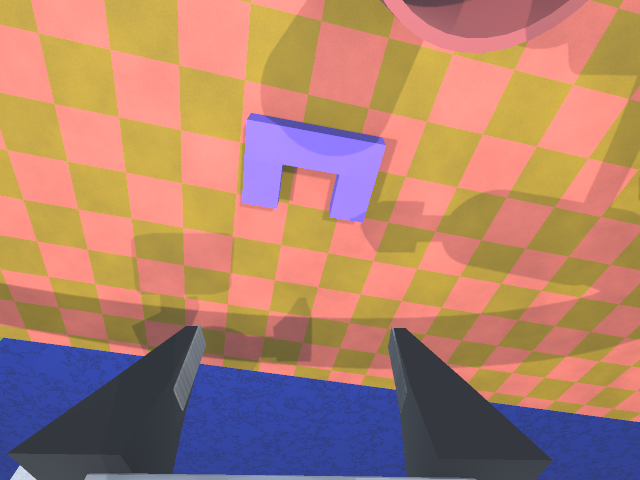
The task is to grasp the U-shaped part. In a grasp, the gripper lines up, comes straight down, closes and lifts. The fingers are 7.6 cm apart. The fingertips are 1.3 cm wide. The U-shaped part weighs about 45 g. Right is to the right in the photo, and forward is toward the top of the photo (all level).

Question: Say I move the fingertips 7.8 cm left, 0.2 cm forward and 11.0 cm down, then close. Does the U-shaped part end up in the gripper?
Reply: No

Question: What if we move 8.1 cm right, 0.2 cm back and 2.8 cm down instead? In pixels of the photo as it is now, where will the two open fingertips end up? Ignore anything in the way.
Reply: [390, 291] and [549, 293]

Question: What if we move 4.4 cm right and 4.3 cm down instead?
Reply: [313, 268] and [461, 270]

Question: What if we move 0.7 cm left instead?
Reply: [187, 334] and [373, 336]

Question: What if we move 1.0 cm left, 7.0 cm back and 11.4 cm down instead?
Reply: [249, 278] and [343, 279]
